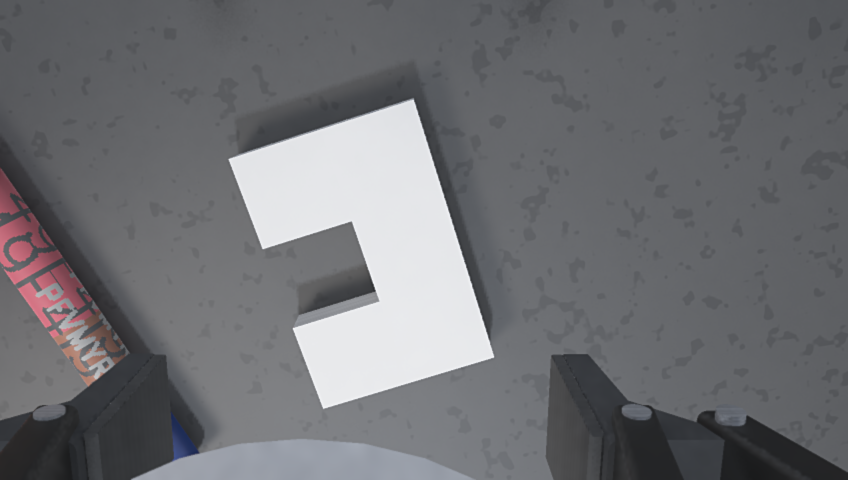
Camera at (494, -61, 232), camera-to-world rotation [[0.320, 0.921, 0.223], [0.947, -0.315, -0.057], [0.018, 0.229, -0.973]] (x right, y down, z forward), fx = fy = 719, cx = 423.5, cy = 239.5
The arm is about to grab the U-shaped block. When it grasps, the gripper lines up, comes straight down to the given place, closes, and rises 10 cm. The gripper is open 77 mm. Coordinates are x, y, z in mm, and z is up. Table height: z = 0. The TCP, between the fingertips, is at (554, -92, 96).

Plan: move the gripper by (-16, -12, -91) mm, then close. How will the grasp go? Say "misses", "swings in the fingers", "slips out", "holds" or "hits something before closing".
hits something before closing

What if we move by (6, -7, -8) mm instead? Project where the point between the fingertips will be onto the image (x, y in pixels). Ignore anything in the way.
(340, 425)
